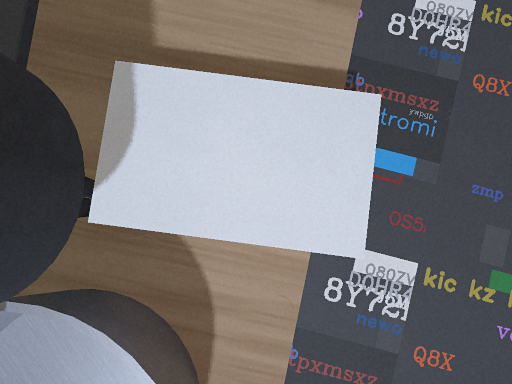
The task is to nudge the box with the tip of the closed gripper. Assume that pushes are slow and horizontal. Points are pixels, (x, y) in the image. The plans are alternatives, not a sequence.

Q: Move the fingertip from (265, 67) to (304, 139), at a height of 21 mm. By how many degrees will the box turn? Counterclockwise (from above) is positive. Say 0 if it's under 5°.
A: -25

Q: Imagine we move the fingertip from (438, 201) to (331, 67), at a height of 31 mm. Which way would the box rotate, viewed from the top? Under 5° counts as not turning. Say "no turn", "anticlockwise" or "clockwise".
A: anticlockwise

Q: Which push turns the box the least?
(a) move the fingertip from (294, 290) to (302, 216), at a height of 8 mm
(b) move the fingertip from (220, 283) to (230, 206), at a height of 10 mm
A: (b)
